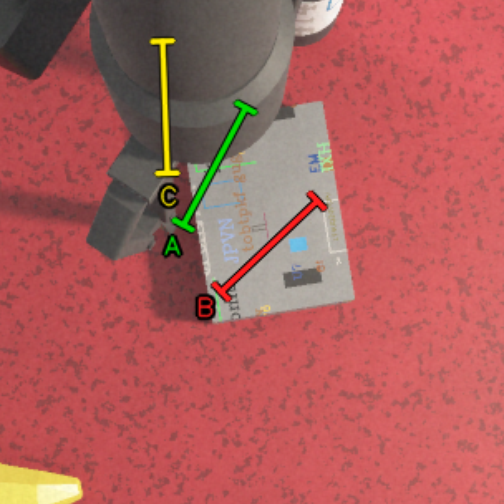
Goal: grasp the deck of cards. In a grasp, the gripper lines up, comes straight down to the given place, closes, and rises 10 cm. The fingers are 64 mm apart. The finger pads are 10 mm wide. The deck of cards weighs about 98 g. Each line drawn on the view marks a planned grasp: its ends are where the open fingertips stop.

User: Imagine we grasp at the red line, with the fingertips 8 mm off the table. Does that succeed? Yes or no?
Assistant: No
